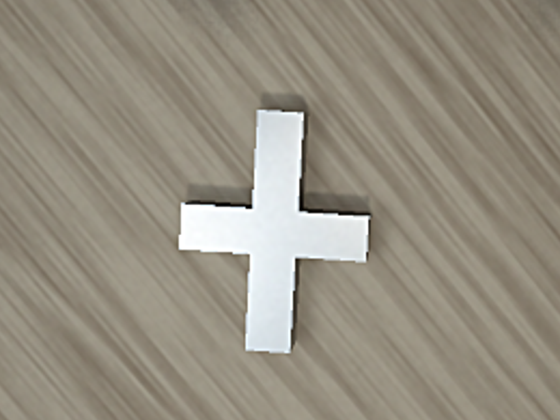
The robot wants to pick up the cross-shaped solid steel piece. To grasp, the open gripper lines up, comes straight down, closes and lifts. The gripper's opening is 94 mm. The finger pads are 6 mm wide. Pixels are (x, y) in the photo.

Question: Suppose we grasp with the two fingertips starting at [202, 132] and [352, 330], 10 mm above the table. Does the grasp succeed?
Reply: Yes
